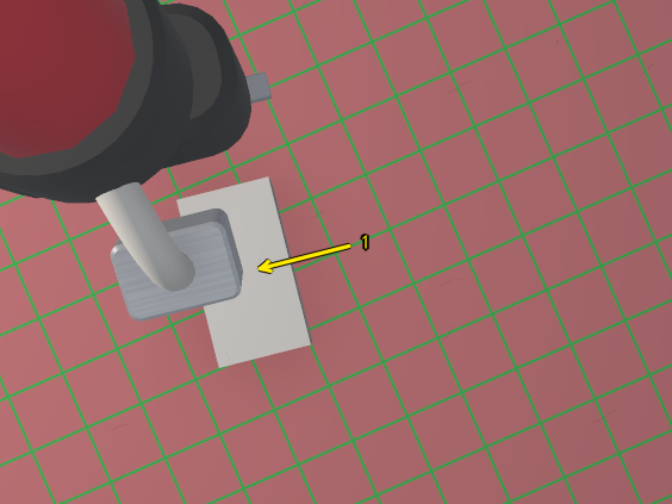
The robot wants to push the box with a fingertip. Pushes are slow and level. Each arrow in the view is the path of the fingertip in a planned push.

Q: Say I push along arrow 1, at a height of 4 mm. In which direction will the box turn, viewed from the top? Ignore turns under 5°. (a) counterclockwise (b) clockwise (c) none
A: c
